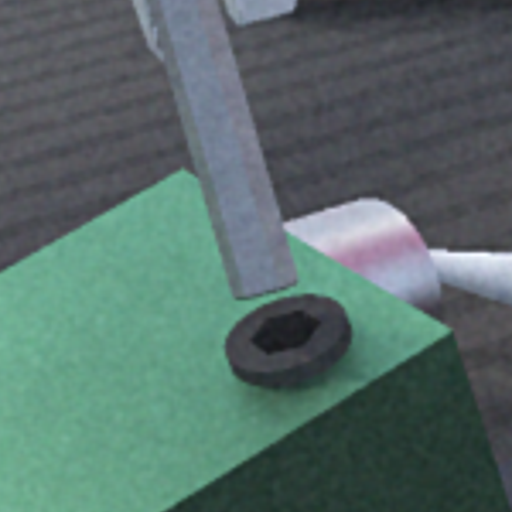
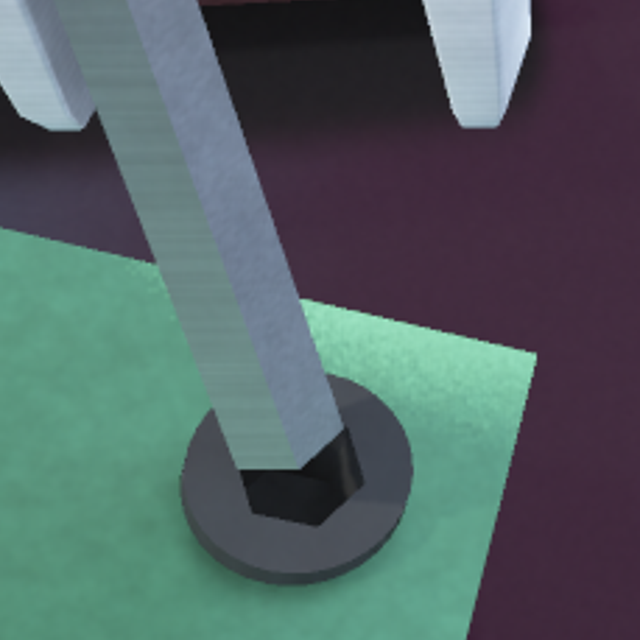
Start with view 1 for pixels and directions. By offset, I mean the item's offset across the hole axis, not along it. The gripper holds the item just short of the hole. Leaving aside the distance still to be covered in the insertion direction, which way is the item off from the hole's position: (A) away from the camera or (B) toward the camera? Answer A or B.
A

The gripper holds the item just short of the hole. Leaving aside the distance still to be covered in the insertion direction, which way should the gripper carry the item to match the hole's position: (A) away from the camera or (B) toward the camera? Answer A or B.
B

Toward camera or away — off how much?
1.3 mm away from the camera.

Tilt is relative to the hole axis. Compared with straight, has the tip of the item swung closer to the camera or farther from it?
closer

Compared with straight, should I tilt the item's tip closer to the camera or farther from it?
Farther from the camera.
